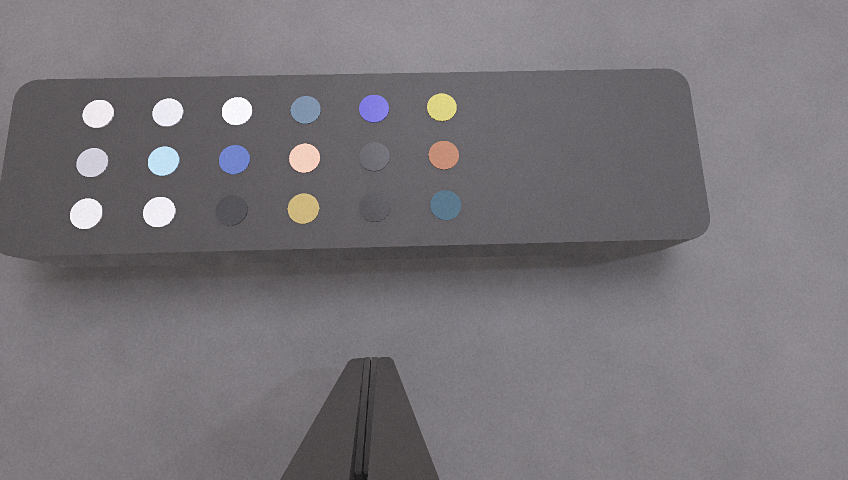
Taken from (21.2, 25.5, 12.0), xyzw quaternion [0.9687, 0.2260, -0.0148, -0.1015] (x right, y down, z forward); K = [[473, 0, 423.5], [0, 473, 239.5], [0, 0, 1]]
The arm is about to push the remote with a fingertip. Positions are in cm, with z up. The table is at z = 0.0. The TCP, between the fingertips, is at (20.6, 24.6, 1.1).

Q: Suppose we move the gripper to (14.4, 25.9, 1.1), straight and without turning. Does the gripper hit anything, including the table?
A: Yes.

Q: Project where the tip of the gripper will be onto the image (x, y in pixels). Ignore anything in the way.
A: (167, 197)
